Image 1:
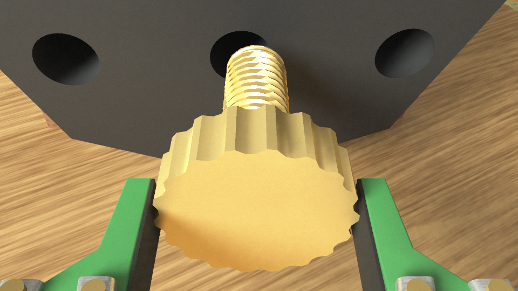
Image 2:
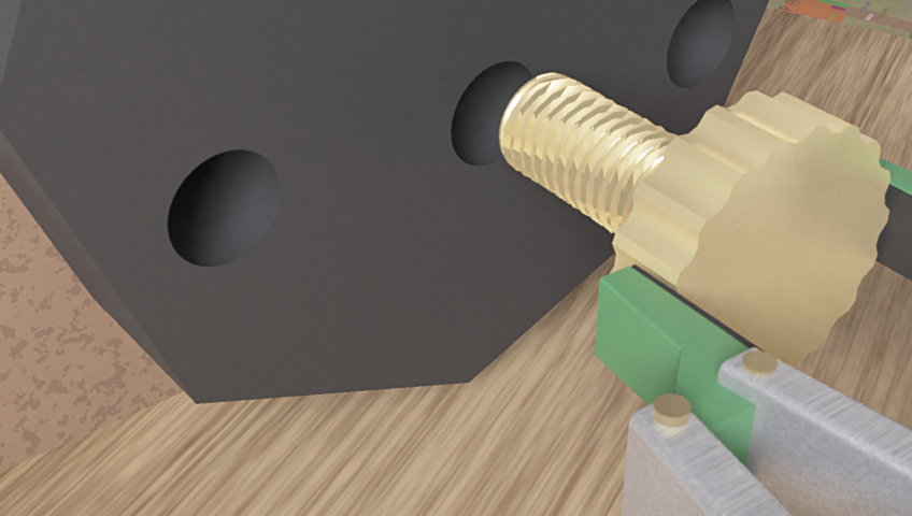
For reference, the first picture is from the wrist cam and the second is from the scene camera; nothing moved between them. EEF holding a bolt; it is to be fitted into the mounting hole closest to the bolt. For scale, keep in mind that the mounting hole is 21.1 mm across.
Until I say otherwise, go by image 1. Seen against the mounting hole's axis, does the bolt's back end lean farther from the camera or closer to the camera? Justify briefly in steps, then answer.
If it were straight, the bolt would be seen about 38° from end-on
It's seen about 35° from end-on
Its back end leans 38 - 35 = 3° closer to the camera, so its tip points farther from the camera
Final answer: Closer

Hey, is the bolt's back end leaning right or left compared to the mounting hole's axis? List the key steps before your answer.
Tip at (256, 69)
50 mm back along its center line: (256, 185)
If it were straight, that would be at (271, 189)
The difference has a component of 14.9 px left
At about 3.96 px/mm, that's 14.9 / 3.96 = 3.8 mm
Its back end leans asin(3.8 / 50) = 4° that way, so its tip points right
Final answer: Left
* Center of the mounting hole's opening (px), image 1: (240, 57)
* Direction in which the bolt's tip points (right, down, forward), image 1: [0.00, -0.70, 0.71]
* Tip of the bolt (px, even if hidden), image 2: (539, 120)
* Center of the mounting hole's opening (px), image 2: (494, 114)
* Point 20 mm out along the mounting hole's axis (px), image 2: (568, 157)
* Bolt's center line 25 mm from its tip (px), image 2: (628, 175)
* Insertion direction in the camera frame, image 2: [-0.64, -0.45, 0.62]
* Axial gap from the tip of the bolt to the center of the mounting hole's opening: 7.1 mm
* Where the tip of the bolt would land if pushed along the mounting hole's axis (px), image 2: (513, 106)
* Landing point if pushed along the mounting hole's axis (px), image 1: (254, 56)

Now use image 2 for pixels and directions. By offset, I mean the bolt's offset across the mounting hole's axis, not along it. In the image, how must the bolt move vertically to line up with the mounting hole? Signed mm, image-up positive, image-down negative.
-3.1 mm
